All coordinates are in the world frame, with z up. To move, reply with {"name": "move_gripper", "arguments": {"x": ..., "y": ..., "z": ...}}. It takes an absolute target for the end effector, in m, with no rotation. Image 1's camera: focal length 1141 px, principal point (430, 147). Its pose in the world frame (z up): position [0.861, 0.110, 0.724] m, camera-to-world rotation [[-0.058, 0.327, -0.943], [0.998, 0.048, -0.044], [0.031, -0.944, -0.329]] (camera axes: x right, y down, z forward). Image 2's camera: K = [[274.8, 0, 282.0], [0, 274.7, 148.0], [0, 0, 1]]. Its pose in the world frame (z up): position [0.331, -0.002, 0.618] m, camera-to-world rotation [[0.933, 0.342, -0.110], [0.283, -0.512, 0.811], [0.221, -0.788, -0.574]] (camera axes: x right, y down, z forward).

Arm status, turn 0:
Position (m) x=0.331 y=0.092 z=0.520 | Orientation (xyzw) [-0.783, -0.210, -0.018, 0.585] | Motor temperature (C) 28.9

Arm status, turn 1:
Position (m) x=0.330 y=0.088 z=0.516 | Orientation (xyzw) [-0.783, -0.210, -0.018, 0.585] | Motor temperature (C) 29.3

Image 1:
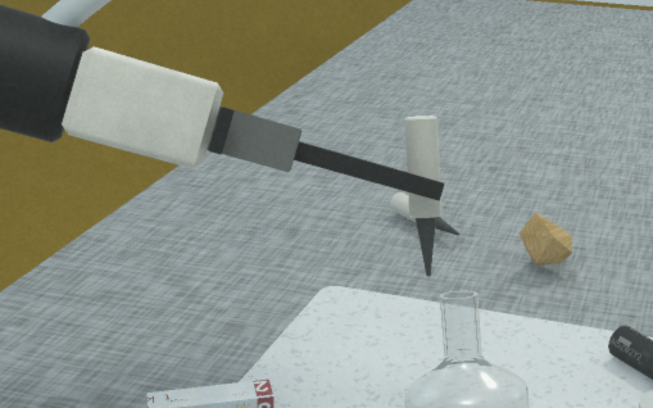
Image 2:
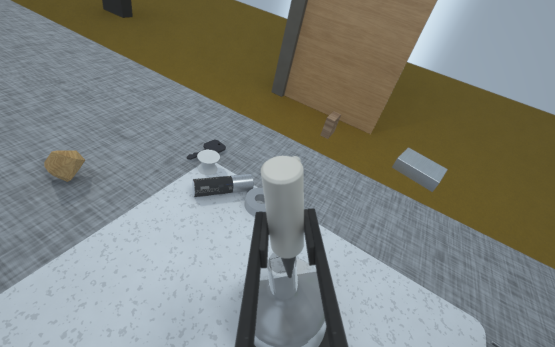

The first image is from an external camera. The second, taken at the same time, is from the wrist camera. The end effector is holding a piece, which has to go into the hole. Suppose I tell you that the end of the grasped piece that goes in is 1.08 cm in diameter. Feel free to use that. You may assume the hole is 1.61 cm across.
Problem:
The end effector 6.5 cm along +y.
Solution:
{"name": "move_gripper", "arguments": {"x": 0.330, "y": 0.153, "z": 0.516}}

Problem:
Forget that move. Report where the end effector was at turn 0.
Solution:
x=0.331 y=0.092 z=0.520
